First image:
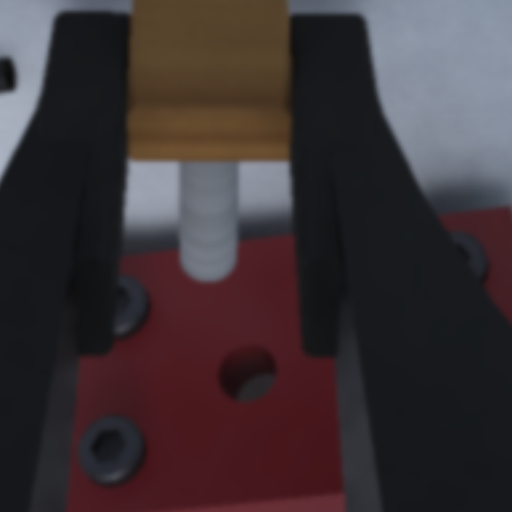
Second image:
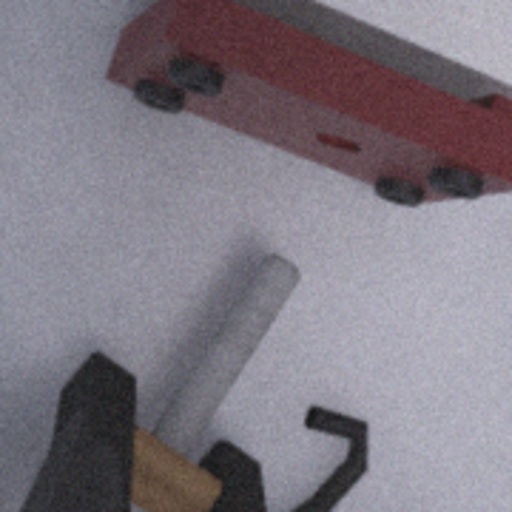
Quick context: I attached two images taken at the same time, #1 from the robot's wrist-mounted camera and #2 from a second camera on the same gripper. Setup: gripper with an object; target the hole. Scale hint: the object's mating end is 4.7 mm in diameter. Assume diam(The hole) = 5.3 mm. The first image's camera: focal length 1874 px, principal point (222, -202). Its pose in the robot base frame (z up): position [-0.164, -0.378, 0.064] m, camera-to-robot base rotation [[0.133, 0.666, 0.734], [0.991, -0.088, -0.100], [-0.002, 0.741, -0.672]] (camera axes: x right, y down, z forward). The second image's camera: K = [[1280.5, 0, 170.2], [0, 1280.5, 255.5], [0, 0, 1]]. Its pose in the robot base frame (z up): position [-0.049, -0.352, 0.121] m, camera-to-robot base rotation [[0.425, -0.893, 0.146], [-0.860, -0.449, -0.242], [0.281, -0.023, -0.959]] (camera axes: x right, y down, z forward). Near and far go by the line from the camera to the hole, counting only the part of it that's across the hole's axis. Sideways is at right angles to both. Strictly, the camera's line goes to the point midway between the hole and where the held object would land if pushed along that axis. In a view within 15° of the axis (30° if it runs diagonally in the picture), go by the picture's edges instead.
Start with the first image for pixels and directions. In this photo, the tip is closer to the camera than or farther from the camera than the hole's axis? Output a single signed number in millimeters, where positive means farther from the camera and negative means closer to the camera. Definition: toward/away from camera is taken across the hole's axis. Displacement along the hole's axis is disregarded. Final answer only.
3.2

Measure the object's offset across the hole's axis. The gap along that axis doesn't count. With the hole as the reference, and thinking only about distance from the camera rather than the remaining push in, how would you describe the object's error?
Further from the camera than the target

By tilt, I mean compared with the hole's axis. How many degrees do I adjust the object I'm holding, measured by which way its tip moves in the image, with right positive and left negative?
14°

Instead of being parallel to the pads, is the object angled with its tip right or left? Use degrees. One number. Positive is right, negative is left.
0

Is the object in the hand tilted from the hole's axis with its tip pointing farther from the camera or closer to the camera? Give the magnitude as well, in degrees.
Farther, 7°

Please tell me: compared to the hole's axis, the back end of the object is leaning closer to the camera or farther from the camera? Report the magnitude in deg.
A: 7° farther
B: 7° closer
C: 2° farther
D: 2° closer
B

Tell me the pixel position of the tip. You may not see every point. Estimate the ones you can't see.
(208, 259)

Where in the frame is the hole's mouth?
(247, 373)

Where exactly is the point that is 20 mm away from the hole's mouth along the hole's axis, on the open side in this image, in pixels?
(184, 265)

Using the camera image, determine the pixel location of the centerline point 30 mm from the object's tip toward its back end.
(209, 54)

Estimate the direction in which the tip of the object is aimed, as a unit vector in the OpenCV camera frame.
[-0.01, 0.67, 0.74]

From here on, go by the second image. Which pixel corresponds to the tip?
(285, 262)

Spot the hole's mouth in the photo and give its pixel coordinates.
(338, 142)

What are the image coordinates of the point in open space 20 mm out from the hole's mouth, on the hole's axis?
(283, 315)

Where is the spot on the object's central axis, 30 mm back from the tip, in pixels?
(137, 492)

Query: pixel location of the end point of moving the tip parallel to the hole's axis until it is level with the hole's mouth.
(322, 145)

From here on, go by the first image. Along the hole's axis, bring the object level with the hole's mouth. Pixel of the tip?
(250, 333)

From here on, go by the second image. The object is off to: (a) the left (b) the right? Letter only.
a

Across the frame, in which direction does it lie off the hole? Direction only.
left
